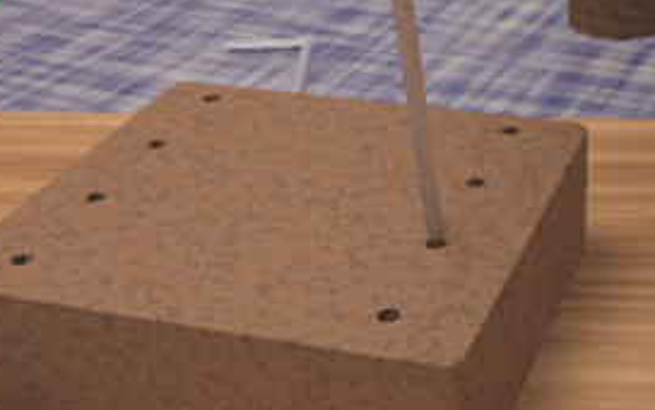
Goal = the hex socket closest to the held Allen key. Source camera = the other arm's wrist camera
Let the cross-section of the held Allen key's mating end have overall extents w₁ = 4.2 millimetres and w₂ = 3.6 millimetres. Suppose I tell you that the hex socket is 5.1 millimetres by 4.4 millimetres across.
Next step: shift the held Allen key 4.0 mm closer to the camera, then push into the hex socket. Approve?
Not yet. Tilt the held Allen key's back end 3° right and 9° farther from the camera, pivoting on its leading end. Turn it 3° clockwise, as seen from its back end. Then make that move, and slide it straight in.
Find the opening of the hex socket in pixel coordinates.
(436, 243)
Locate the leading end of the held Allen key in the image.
(433, 225)
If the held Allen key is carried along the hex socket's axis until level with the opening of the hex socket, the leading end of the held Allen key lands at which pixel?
(434, 233)
